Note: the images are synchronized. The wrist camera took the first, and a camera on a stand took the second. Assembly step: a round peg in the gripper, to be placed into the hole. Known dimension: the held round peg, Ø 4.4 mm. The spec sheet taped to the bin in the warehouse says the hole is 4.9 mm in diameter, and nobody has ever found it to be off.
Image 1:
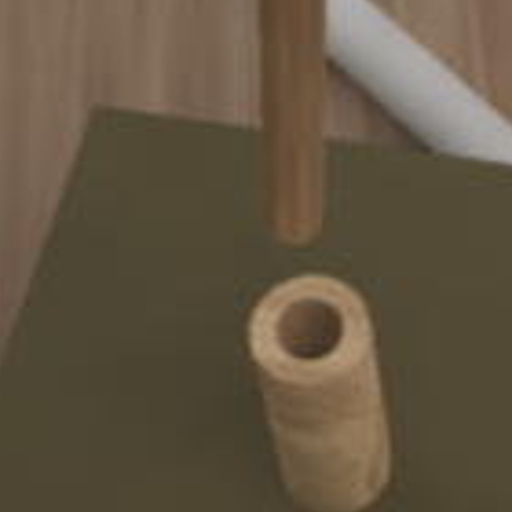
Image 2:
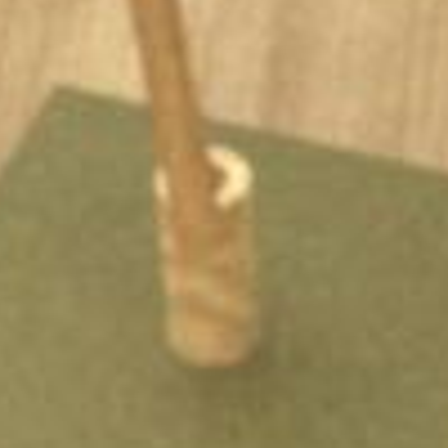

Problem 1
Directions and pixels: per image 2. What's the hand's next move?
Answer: Swing the round peg's top 6 deg right and 4 deg to the near side, pivoting on its bottom. Shift the round peg 1 mm right and 9 mm to the far side. Then guide it straight in.
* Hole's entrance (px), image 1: (309, 329)
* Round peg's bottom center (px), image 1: (292, 218)
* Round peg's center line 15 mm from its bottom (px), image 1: (292, 106)
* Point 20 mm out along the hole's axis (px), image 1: (277, 170)
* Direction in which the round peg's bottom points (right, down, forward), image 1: [0.00, 0.68, 0.74]
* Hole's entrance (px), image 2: (202, 177)
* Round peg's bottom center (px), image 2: (201, 241)
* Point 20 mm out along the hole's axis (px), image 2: (191, 9)
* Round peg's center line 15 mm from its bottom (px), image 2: (175, 110)
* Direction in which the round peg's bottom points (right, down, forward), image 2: [0.15, 0.79, 0.60]
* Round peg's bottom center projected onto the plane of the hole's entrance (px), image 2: (201, 244)
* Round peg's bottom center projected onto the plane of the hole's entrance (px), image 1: (293, 221)
